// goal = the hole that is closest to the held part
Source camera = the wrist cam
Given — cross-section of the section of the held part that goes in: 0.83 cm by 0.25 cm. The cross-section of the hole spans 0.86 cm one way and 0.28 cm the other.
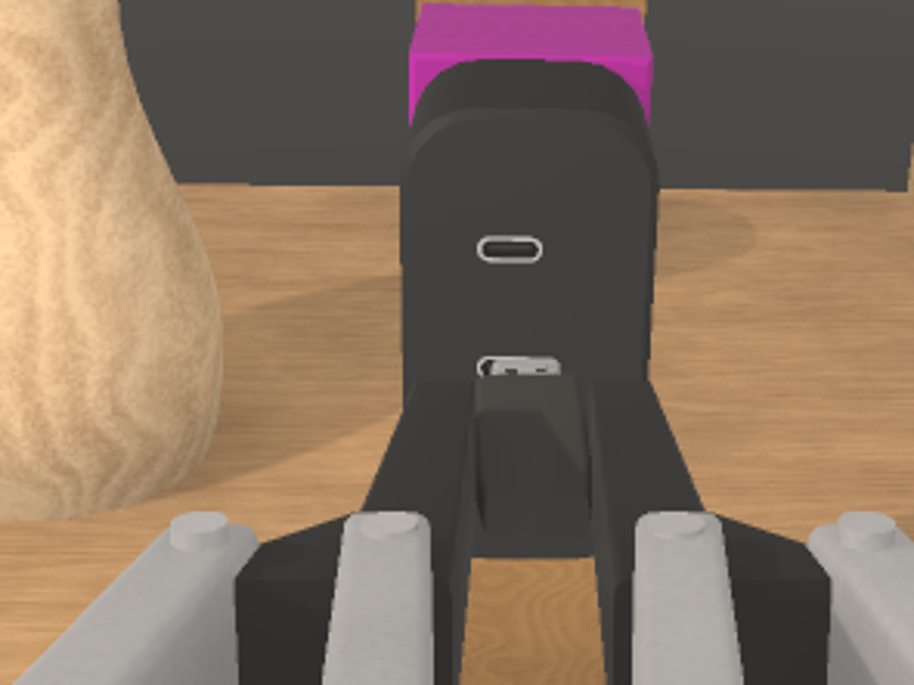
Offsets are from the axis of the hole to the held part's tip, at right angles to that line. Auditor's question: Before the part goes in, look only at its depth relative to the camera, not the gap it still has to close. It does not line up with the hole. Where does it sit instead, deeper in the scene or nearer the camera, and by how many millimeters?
Nearer the camera, 2.3 mm
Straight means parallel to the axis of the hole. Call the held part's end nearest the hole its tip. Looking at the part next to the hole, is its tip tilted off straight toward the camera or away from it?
Its tip is tilted off toward the camera.
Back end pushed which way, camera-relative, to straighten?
Toward the camera.
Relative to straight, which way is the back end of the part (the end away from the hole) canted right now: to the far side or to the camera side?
Far side
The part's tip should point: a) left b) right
b
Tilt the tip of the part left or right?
Right
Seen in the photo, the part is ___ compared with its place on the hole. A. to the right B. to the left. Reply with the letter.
A
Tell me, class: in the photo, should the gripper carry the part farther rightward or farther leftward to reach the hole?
It should carry it farther leftward.
